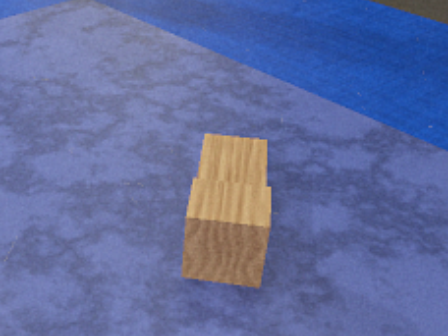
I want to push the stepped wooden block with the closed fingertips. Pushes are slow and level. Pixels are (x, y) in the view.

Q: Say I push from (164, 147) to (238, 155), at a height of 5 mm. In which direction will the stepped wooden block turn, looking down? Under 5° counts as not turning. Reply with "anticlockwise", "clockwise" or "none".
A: clockwise
